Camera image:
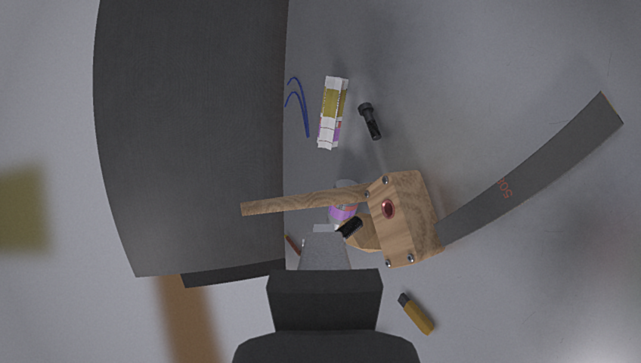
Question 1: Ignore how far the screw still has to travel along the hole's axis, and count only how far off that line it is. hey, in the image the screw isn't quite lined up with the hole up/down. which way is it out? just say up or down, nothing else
down
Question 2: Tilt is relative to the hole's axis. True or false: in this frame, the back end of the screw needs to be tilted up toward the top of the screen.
True
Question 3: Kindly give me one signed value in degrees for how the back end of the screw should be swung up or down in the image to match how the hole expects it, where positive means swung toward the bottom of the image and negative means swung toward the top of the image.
-23°
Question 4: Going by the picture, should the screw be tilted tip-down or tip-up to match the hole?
tip-down
